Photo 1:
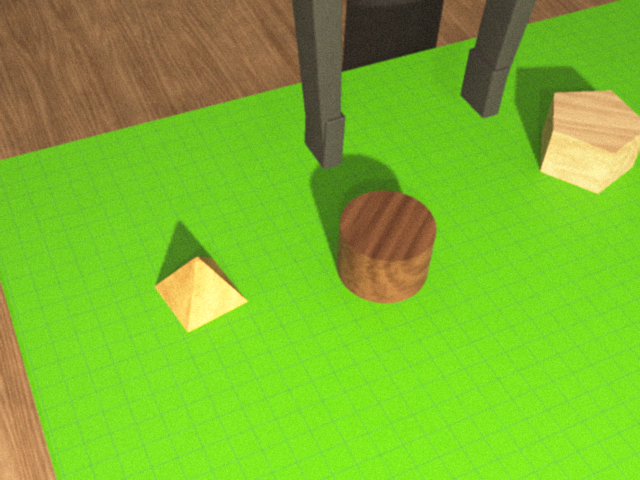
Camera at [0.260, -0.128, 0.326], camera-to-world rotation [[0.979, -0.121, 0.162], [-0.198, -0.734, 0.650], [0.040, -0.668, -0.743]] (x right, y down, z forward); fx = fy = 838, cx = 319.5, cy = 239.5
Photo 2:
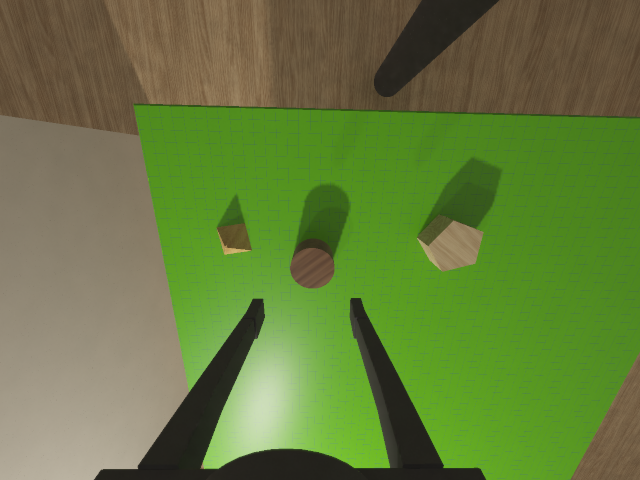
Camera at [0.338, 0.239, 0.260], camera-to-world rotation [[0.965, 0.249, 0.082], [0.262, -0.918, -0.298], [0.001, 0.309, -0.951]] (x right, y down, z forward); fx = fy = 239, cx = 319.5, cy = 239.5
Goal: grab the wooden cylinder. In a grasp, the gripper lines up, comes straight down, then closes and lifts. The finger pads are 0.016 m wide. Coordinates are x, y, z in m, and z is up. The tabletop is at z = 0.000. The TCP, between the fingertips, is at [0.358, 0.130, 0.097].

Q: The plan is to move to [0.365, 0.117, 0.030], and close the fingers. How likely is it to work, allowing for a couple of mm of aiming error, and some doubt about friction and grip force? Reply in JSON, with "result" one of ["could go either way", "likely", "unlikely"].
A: {"result": "could go either way"}

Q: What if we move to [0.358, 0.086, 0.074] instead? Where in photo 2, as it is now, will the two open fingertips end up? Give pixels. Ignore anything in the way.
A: [260, 332] and [332, 332]

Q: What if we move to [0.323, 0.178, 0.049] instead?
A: [249, 225] and [323, 224]

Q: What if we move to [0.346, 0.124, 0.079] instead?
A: [254, 299] and [332, 299]
